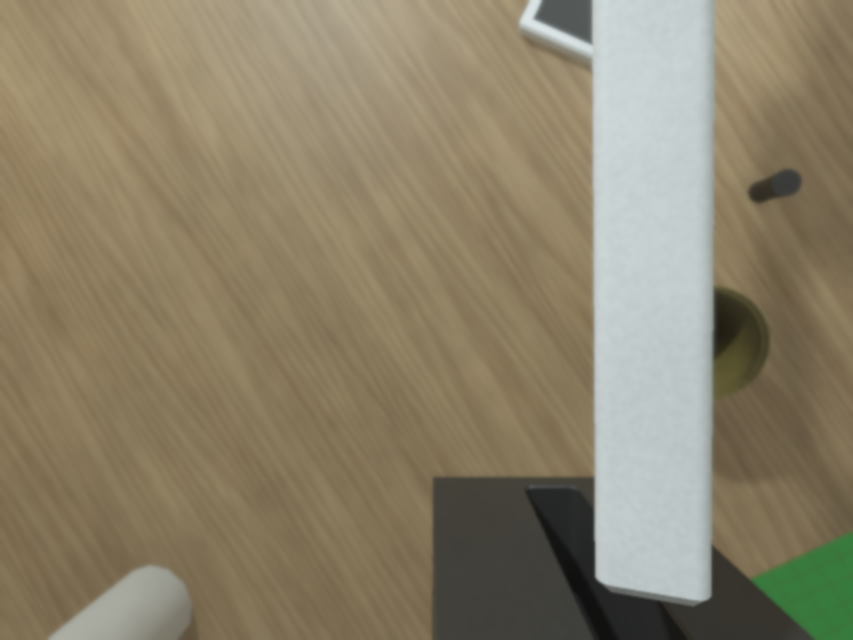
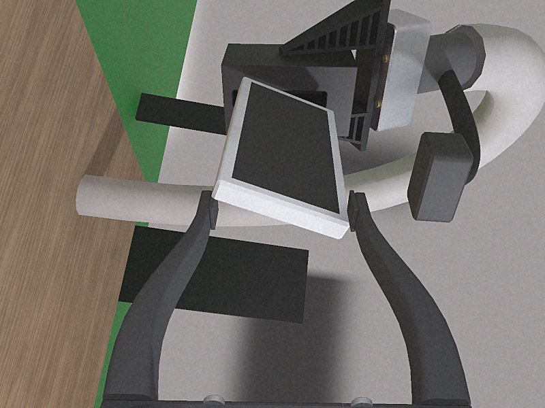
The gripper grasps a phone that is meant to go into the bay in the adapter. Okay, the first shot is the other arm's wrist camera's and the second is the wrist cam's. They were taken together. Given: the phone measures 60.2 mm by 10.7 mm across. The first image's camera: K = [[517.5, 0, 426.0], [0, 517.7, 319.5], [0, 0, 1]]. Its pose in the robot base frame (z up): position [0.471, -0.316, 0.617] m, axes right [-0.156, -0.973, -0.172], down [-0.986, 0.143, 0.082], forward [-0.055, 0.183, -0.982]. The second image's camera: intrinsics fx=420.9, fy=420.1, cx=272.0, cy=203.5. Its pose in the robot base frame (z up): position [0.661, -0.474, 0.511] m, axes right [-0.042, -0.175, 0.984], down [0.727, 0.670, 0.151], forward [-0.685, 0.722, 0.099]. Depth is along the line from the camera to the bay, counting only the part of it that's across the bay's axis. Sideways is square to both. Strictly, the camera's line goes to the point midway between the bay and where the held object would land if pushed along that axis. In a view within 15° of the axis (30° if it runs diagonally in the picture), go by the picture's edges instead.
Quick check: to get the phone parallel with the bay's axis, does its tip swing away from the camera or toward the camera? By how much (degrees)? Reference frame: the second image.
away, 1°
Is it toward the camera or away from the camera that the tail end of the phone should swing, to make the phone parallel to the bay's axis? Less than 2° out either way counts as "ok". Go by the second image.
ok
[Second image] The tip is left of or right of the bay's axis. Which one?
right
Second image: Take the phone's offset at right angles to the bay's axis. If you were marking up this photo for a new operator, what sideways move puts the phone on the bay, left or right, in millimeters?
Left, 4.8 mm
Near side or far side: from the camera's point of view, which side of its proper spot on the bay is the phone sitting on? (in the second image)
Near side
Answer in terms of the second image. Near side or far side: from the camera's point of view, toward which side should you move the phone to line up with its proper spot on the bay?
Far side
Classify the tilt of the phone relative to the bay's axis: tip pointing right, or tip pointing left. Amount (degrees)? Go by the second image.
right, 1°
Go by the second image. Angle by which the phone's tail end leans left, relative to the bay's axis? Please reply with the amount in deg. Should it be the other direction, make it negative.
1
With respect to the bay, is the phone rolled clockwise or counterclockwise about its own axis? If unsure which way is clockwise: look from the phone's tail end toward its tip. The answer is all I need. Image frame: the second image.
clockwise
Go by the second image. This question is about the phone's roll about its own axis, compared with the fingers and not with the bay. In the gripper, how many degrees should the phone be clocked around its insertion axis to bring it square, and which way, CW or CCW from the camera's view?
21° CCW
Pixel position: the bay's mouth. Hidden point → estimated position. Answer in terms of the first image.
(595, 560)
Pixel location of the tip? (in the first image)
(642, 493)
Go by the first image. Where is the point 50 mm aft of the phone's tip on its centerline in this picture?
(642, 161)
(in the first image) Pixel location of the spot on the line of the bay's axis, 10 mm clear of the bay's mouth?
(597, 501)
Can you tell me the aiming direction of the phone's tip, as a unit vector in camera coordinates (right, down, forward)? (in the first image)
[0.02, 1.00, 0.05]
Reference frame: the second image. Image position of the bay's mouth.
(279, 99)
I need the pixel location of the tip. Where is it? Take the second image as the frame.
(286, 100)
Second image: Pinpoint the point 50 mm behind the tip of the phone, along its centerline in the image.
(285, 142)
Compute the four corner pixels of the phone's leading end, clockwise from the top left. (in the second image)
(245, 78), (331, 111), (325, 122), (241, 89)
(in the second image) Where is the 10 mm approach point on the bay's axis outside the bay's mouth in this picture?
(279, 106)
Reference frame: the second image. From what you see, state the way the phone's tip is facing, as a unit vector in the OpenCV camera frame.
[0.04, -0.63, 0.78]
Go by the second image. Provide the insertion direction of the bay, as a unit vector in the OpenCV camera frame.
[0.02, -0.61, 0.79]
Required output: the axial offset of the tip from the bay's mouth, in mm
13.2 mm
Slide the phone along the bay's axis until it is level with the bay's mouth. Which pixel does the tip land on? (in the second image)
(286, 92)
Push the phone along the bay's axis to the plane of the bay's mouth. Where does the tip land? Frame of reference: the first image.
(639, 576)
